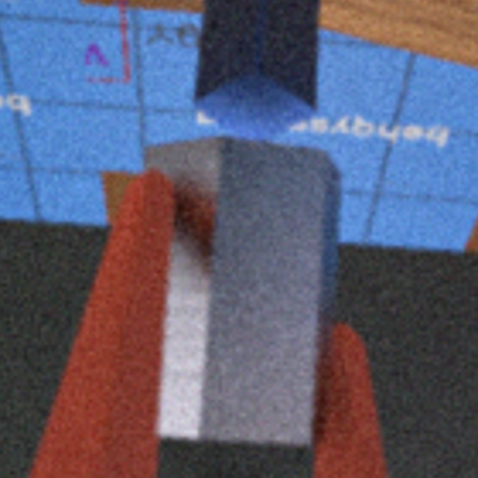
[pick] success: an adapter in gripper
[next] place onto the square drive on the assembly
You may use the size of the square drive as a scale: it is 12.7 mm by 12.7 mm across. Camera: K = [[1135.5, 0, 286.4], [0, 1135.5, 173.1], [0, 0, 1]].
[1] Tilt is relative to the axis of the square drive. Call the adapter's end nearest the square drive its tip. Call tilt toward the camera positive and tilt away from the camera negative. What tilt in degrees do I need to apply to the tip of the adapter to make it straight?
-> -21.3°
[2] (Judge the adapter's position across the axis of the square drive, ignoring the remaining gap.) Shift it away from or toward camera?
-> Away
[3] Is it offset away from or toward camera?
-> Toward
